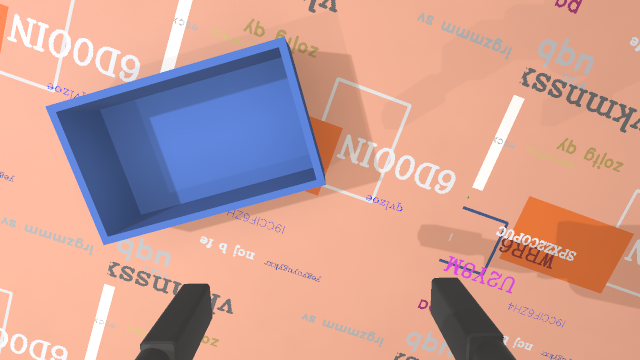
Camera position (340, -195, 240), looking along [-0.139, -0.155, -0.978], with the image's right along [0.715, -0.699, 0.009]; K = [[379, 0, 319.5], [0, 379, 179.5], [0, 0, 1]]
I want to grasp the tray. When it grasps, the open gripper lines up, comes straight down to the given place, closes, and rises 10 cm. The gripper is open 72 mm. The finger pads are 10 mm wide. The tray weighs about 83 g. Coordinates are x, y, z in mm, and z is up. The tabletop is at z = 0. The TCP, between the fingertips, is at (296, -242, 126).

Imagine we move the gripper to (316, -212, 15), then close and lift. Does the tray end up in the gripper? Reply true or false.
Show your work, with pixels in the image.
Open fingertips: (247, 150) and (368, 147)
Their height above the table: 15 mm
Way in: clear.
The fingers overlap it by 28 mm from their tips.
Width at the pads: 6 mm
Once gripped, the pads press on it head-on.
Weight: about 83 g
Center of mass: (204, 141), 65 mm horizontally from the middle of where it's gripped
The pads can hold that.
Answer: true
